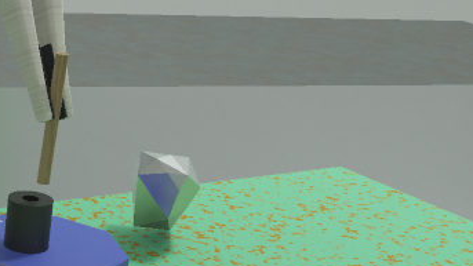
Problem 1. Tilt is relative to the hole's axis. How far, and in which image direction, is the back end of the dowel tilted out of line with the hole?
2° to the right
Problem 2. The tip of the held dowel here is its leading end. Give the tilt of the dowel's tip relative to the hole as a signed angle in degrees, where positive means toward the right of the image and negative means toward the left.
-2°
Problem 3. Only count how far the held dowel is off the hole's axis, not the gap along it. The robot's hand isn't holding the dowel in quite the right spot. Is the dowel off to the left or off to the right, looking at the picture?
It's off to the right.
